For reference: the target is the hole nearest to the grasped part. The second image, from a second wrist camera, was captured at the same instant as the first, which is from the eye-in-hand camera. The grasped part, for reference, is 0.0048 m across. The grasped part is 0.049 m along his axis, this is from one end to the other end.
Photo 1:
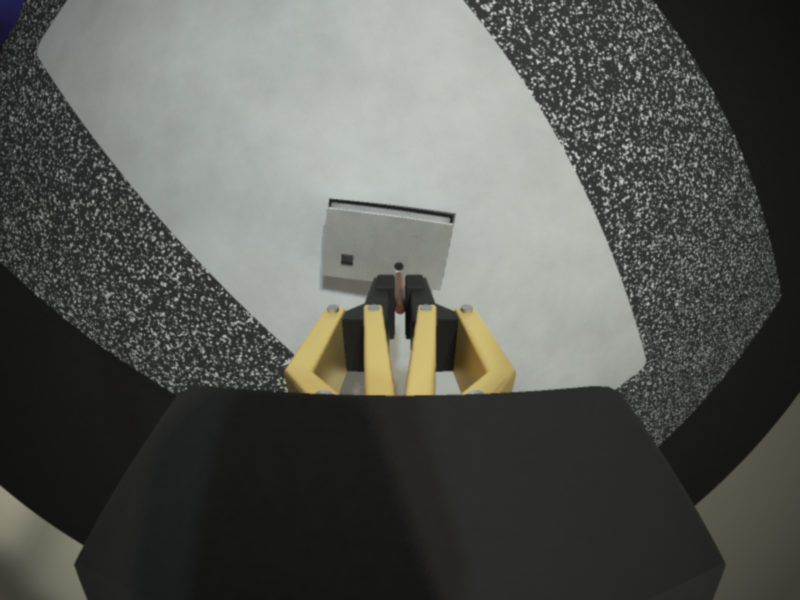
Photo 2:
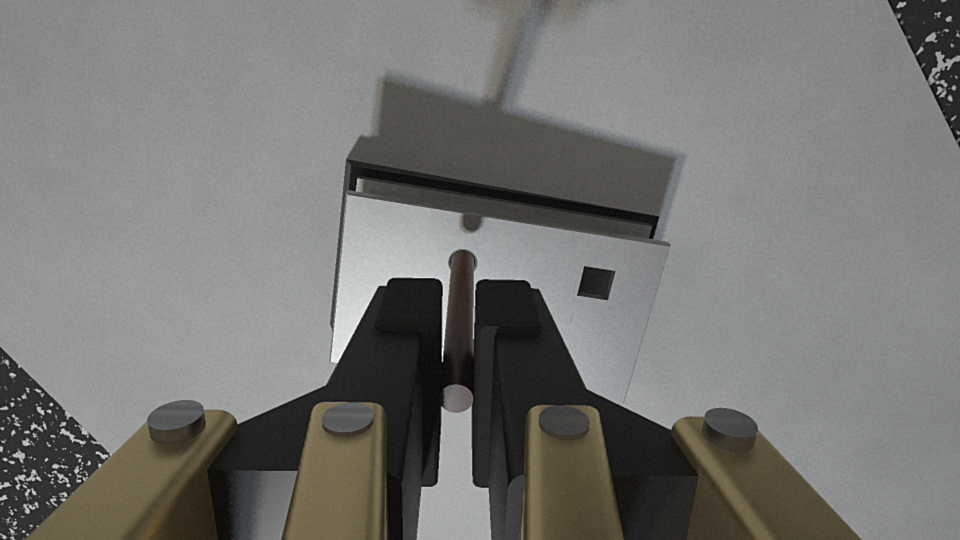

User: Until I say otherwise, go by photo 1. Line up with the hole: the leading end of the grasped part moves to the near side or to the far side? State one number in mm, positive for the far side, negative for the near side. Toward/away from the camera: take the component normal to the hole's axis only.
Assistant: -3
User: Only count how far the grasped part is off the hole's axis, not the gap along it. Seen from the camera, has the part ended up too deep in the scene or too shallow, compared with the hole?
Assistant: Too deep
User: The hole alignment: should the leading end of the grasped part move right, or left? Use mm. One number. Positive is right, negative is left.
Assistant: 0
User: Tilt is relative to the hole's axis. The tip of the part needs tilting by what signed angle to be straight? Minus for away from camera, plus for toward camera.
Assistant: +4°
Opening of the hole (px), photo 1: [398, 267]
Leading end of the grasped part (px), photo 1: [398, 276]
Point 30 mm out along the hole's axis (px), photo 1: [398, 287]
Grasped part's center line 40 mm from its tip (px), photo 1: [399, 302]
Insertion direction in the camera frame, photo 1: [0.00, -0.44, 0.90]
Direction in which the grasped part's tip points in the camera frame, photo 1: [-0.02, -0.37, 0.93]
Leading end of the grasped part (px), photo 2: [462, 260]
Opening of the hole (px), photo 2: [462, 262]
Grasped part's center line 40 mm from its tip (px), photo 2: [457, 364]
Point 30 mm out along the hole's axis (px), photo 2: [462, 319]
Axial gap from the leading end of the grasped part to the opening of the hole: 7 mm
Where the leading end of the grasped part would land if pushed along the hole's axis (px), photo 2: [462, 250]
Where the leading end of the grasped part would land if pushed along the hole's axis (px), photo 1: [398, 271]
